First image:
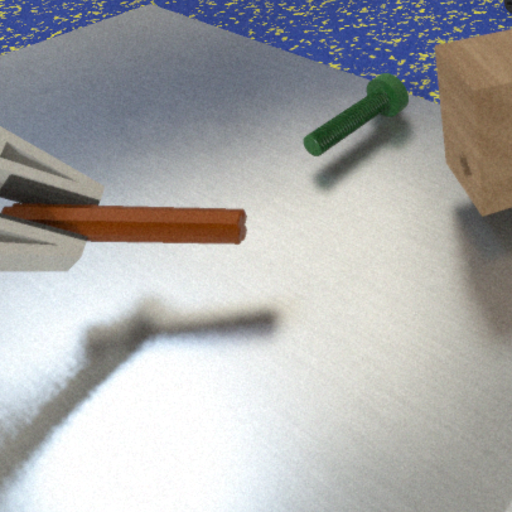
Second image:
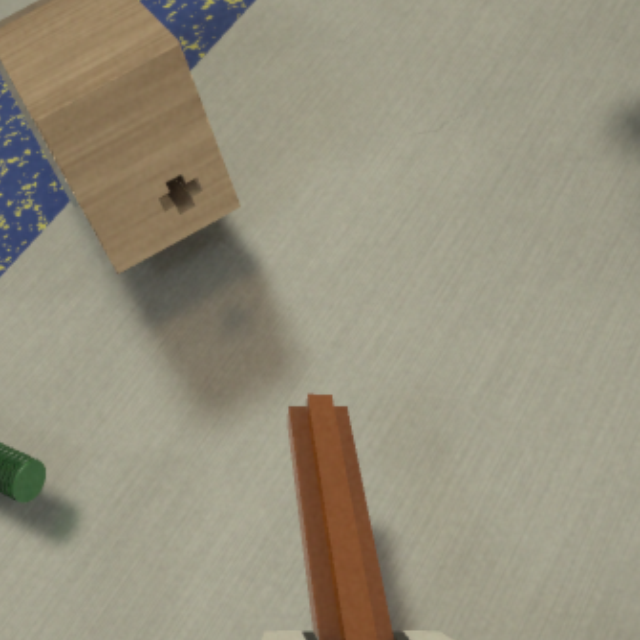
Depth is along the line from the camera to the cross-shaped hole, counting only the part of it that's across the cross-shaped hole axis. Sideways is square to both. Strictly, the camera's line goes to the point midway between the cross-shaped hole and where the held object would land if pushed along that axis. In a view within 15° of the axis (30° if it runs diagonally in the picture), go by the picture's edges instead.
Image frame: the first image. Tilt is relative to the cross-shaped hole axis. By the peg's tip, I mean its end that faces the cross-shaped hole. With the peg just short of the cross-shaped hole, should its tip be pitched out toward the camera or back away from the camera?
Back away from the camera

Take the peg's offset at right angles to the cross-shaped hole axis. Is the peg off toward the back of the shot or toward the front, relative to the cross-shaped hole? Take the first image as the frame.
Toward the back

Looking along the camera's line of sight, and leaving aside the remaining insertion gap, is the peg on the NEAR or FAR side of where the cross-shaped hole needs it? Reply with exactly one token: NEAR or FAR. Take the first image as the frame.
FAR

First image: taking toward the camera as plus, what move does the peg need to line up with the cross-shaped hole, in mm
+2.8 mm

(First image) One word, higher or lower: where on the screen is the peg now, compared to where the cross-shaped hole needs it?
higher

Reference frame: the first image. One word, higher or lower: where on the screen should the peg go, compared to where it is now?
lower

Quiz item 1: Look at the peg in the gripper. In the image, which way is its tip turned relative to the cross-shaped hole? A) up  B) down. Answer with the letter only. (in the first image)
B

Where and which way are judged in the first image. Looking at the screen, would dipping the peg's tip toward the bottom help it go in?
No

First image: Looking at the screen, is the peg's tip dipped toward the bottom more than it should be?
Yes
